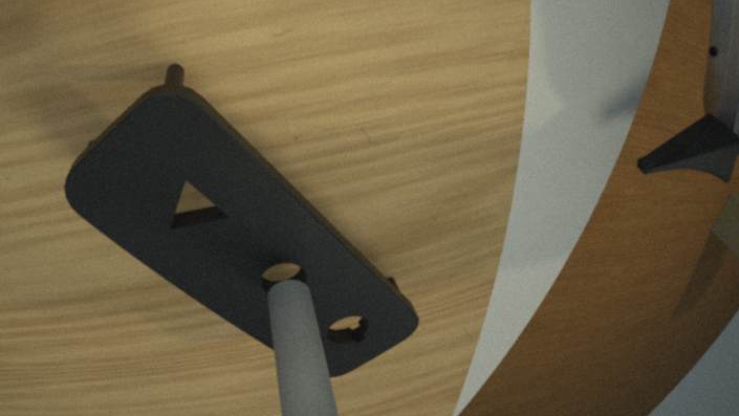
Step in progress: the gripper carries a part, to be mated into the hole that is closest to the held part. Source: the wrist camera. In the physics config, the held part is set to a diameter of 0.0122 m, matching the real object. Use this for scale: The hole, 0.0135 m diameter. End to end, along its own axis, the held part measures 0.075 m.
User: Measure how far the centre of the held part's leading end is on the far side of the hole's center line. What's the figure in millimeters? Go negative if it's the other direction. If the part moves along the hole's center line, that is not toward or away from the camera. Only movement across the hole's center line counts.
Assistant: -0.3

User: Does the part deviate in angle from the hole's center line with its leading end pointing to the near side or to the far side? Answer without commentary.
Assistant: far side

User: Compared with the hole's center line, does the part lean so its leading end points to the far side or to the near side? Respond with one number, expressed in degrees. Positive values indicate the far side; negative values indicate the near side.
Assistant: 5

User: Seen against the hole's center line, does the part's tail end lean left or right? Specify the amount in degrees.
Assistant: 1 degree left

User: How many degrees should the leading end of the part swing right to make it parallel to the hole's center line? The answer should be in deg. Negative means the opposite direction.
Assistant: -1

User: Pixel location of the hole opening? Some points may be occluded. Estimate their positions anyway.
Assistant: [283, 280]

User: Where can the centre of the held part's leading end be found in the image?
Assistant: [288, 295]

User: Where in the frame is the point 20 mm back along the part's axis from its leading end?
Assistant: [298, 347]

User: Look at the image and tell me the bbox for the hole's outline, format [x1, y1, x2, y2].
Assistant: [260, 264, 305, 296]

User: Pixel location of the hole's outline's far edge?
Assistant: [286, 295]

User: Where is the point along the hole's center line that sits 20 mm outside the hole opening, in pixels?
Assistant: [294, 332]

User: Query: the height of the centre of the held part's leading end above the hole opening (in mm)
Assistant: 6.7

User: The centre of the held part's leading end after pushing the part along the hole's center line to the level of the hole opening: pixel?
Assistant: [285, 279]
